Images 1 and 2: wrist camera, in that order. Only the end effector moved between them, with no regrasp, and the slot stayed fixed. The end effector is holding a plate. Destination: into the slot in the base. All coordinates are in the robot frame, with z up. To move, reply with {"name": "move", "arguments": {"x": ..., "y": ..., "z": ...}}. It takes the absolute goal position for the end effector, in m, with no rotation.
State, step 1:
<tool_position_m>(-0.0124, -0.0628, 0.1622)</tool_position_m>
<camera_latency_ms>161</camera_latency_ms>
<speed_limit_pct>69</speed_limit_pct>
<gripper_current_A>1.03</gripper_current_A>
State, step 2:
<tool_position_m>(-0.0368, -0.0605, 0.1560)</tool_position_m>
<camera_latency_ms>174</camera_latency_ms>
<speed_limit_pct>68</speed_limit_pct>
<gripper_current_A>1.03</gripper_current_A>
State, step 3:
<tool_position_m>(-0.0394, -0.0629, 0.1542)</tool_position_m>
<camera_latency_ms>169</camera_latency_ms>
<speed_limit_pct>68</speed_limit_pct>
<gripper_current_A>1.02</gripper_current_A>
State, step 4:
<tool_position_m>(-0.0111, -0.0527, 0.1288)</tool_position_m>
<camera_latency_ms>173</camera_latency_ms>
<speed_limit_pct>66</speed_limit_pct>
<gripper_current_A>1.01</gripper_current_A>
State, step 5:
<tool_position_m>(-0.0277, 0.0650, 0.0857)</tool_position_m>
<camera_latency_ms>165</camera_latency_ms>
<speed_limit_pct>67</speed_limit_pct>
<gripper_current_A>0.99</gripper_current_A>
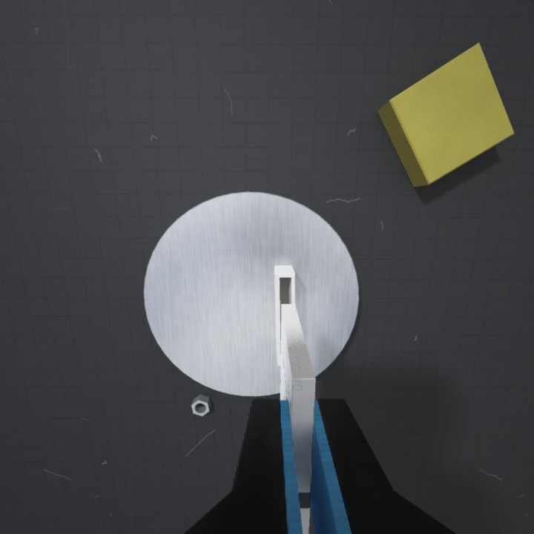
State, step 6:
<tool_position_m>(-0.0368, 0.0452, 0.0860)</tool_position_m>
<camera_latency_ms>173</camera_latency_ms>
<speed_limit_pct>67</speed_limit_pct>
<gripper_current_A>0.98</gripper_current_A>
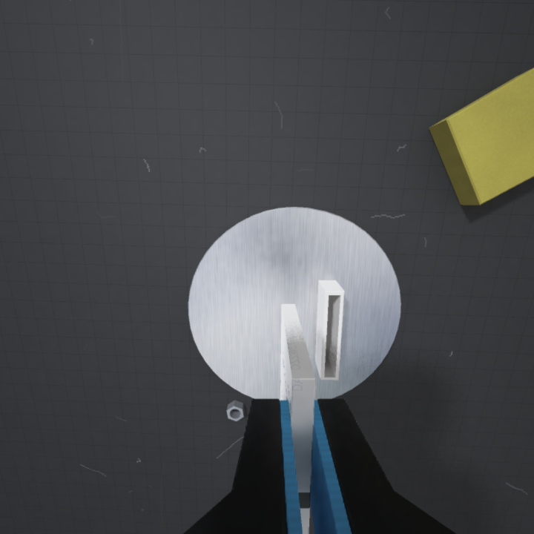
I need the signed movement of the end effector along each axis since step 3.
(0.0026, 0.1081, -0.0682)
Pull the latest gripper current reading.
0.98 A
